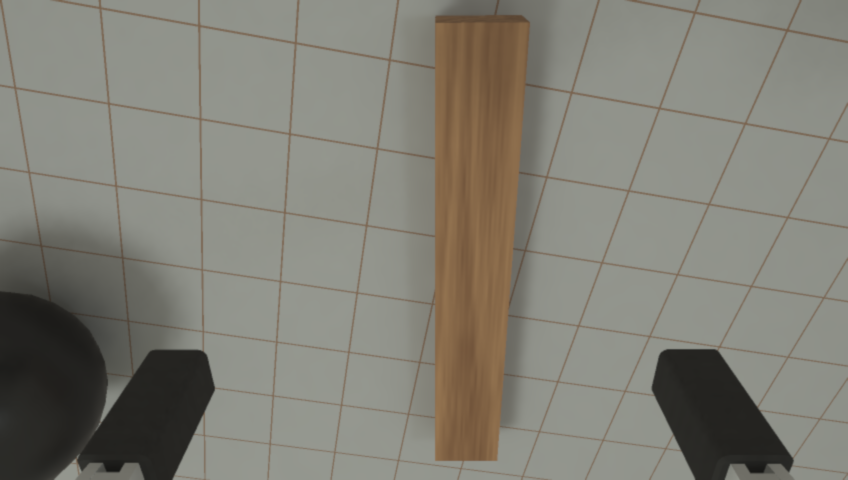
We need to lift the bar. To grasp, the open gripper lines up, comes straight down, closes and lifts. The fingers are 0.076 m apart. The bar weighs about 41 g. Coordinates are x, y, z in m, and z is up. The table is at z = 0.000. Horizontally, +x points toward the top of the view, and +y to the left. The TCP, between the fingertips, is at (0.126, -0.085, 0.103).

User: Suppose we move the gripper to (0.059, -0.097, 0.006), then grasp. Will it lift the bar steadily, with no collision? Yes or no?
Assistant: Yes

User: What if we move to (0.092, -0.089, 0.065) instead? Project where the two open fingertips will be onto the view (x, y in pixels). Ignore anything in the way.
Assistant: (302, 372) and (594, 371)

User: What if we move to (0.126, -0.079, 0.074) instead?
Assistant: (232, 280) and (581, 279)
